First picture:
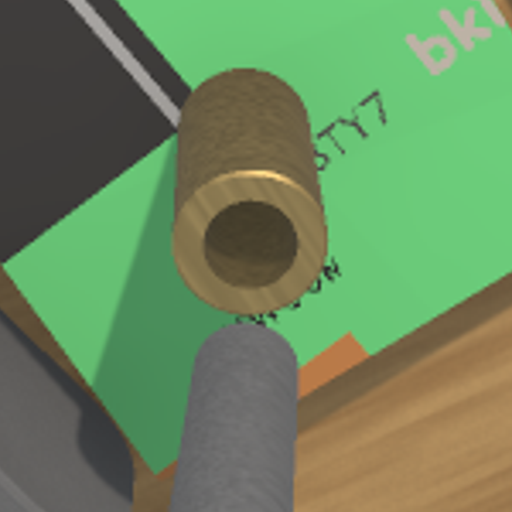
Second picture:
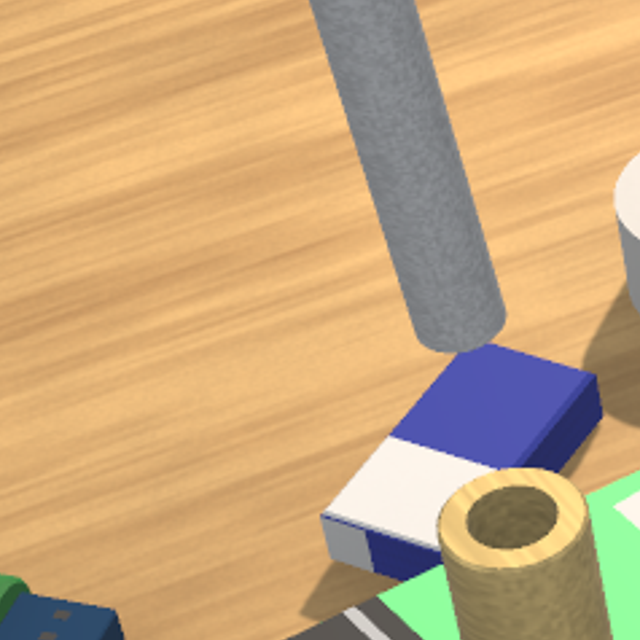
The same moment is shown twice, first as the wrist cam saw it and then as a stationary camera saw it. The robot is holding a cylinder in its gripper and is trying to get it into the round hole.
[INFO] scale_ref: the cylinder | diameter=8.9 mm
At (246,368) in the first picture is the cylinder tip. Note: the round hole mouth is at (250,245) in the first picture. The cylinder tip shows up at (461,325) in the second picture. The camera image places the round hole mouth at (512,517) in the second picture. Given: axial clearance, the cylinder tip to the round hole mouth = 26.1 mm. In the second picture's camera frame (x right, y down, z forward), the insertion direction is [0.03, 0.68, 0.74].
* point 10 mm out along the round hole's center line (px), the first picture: (253,286)
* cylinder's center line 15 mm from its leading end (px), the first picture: (236,459)
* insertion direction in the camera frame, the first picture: [-0.09, -0.25, 0.96]
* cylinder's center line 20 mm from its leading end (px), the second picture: (412,164)
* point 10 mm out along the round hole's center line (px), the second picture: (497,444)
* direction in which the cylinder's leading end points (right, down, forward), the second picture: [0.09, 0.66, 0.74]
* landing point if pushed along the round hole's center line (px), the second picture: (502,520)
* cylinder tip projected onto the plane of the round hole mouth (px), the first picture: (241,249)
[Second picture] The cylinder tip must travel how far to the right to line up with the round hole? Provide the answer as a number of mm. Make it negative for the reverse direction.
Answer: 1.0
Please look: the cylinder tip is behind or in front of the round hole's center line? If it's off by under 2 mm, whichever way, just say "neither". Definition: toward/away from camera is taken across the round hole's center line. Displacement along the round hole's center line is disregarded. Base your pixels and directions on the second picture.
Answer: neither
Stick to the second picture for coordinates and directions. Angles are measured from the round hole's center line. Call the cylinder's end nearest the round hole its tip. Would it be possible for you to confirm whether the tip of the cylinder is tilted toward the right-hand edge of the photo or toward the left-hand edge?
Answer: It is tilted toward the right-hand edge.
